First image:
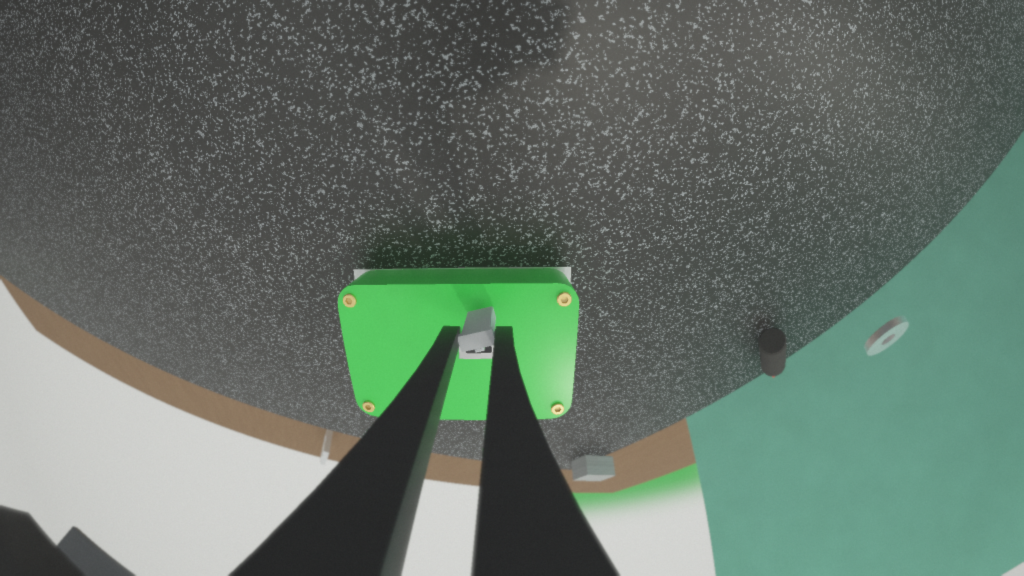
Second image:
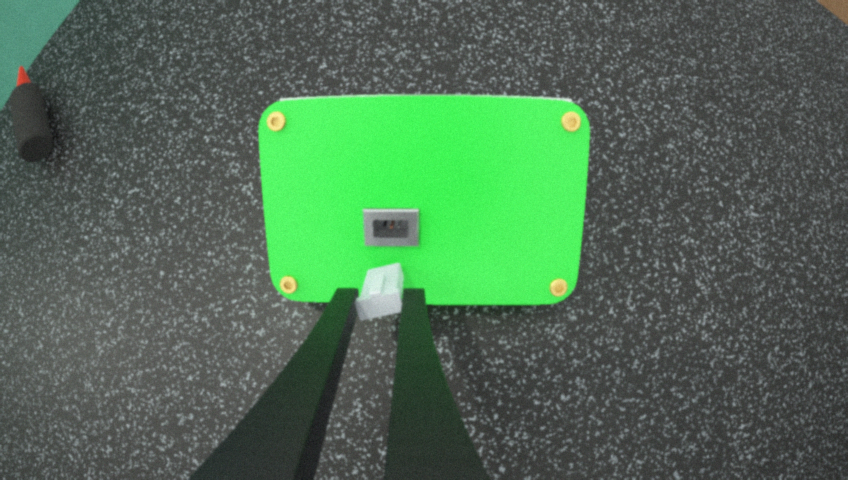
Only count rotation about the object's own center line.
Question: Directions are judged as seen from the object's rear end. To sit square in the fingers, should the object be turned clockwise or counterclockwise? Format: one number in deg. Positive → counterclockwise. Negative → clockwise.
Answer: -14
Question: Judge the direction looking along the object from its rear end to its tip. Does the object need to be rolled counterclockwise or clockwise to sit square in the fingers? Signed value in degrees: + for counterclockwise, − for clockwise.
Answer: -14
